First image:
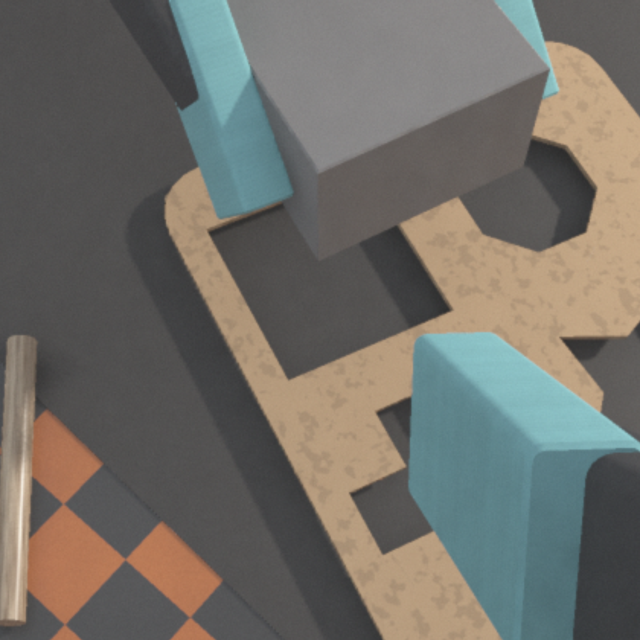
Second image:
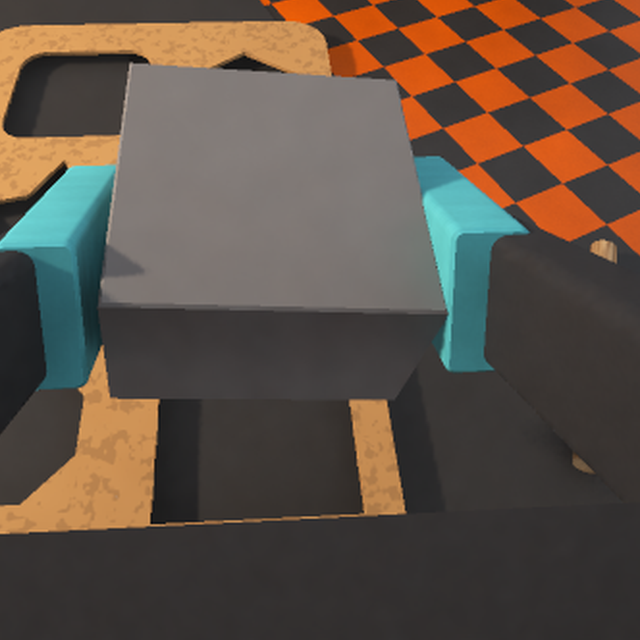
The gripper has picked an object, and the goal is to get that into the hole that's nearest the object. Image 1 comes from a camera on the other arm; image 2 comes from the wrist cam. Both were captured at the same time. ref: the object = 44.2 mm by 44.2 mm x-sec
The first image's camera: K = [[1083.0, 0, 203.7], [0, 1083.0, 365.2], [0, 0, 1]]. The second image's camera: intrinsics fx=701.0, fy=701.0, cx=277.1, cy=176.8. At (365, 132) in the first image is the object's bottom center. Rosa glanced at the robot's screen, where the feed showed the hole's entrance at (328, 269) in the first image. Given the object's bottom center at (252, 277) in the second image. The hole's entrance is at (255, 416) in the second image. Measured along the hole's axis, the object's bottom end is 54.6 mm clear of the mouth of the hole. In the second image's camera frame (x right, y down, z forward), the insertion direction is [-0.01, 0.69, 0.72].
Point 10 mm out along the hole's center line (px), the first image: (334, 248)
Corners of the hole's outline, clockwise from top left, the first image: (205, 229), (364, 167), (454, 310), (288, 380)
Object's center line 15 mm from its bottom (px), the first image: (368, 82)
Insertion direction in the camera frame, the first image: [-0.03, 0.42, 0.91]
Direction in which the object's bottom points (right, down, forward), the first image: [0.10, 0.43, 0.90]
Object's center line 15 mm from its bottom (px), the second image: (261, 227)
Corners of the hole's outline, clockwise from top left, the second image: (163, 334), (341, 328), (365, 513), (150, 524)
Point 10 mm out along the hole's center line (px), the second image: (254, 396)
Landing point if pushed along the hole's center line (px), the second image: (255, 416)
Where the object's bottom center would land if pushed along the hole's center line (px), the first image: (327, 268)
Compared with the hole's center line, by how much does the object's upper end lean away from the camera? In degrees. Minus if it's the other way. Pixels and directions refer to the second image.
-4
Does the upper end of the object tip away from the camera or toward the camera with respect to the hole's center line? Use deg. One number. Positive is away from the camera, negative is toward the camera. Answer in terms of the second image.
-4
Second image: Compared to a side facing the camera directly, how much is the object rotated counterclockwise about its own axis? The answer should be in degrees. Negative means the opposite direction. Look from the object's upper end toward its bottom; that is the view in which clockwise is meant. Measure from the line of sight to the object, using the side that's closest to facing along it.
+10
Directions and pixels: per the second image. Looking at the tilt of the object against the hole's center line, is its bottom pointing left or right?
Left
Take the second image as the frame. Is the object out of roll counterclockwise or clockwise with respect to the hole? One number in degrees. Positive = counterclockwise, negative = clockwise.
0
